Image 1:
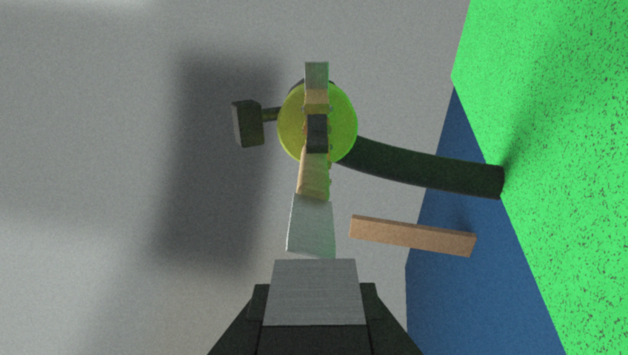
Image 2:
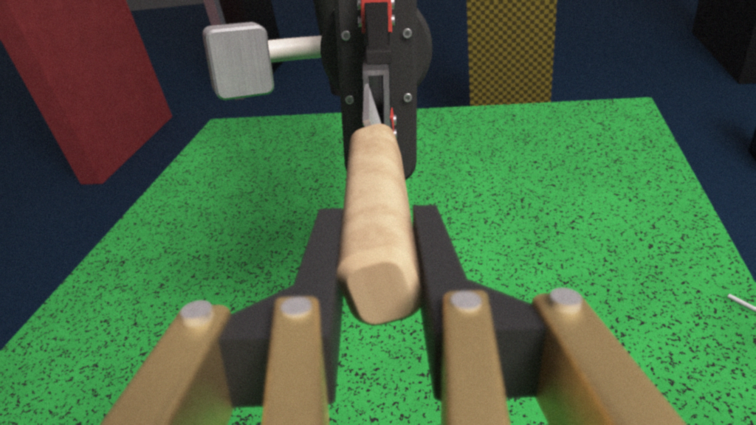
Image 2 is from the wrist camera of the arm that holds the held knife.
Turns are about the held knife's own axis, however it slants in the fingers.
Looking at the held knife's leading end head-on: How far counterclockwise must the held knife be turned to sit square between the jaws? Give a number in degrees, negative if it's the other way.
16

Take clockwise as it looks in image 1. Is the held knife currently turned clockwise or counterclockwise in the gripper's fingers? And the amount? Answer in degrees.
16° clockwise

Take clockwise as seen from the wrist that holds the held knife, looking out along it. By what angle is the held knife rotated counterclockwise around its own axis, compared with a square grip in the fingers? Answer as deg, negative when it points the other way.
16
